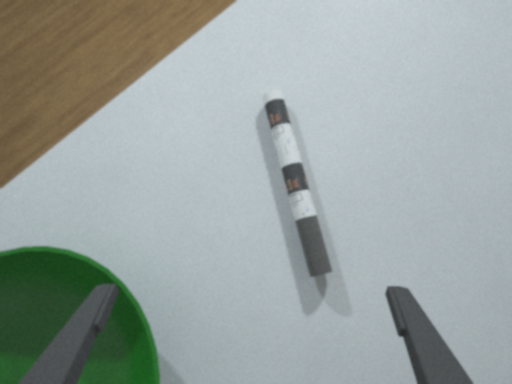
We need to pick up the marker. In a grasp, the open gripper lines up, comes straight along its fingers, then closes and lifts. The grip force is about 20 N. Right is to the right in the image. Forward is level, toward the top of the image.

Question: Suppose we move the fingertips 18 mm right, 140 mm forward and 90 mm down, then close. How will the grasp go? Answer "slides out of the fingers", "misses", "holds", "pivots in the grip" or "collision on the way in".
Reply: misses
